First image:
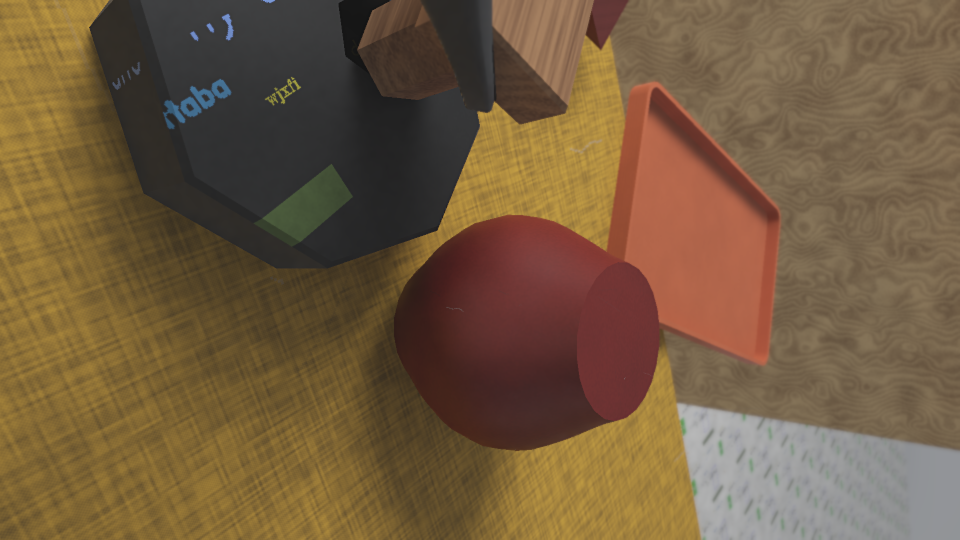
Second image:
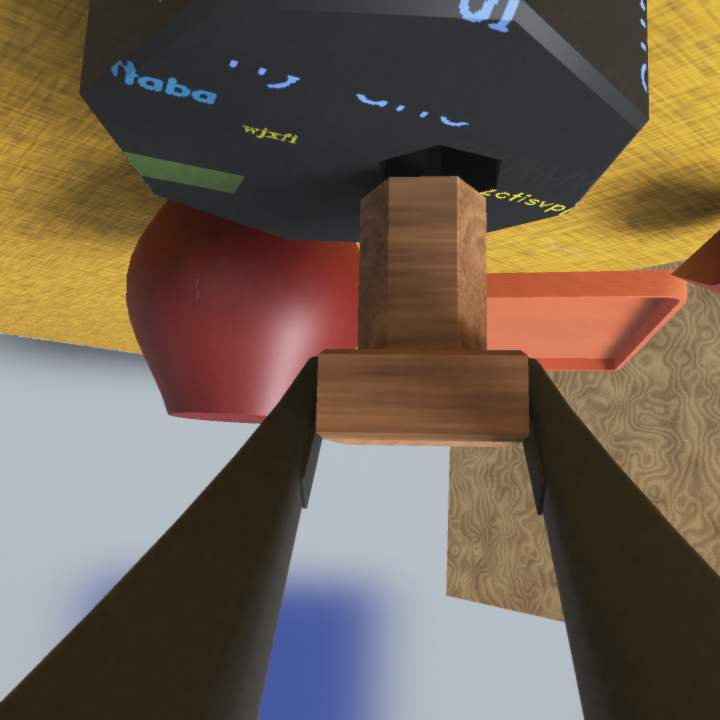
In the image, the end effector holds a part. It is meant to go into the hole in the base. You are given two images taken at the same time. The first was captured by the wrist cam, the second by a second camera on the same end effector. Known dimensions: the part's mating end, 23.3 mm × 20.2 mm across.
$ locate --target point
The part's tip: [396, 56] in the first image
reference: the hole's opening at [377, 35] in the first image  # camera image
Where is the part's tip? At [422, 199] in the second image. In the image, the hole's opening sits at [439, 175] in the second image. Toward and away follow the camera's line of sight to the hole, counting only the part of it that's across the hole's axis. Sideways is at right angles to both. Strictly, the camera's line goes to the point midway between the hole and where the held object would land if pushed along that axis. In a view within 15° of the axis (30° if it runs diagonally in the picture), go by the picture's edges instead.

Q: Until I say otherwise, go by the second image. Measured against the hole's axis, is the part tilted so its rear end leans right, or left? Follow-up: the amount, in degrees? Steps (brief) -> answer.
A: Leading end at [422, 199]
30 mm back along its center line: [421, 357]
If it were straight, that would be at [417, 357]
The difference has a component of 4.0 px right
At about 5.58 px/mm, that's 4.0 / 5.58 = 0.7 mm
Its rear end leans asin(0.7 / 30) = 1° that way, so its leading end points left
=> Right, 1 degree
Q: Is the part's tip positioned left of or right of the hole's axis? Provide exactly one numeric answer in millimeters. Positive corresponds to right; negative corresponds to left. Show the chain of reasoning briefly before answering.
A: Leading end at [422, 199], hole at [439, 175]
Gap along the axis ≈ 2.2 mm
Pushed straight in, it lands at [423, 187]
Its miss has a component of 16.2 px left
Scale that way ≈ 5.49 px/mm
Offset = 16.2 / 5.49 = 3.0 mm
=> -3.0
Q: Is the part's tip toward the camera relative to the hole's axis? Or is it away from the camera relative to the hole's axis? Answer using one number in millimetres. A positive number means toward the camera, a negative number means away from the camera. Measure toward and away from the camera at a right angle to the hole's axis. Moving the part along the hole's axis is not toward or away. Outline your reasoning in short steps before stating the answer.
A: The second image: leading end at [422, 199], hole at [439, 175]
The first image: leading end at [396, 56], hole at [377, 35]
Let g be the gap along the axis, d the offset away from the second image's camera, and s the offset to the right in the second image
s ≈ -3.0 mm
In the second image it looks 4.2 mm out along the axis: 0.91 g + 0.41 d + 0.01 s = 4.2
In the first image it looks 6.2 mm across the axis (down is positive): 0.83 d - 0.56 s = 6.2
Solving: g = 2.2 mm, d = 5.4 mm
=> -5.4
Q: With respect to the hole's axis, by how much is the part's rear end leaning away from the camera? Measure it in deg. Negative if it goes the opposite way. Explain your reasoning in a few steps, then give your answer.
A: If it were straight, the part would be seen about 68° from end-on
It's seen about 68° from end-on
Its rear end leans 68 - 68 = 0°
=> 0
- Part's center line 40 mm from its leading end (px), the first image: [520, 3]
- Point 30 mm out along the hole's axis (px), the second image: [435, 340]
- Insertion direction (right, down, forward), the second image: [0.04, -0.99, 0.15]
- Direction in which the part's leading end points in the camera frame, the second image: [0.02, -0.99, 0.15]
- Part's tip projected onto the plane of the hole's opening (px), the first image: [390, 59]
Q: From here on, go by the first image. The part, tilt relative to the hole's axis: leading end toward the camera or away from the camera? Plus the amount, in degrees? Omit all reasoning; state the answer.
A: Toward, 1 degree
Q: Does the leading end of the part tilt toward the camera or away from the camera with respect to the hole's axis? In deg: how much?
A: Toward, 1 degree
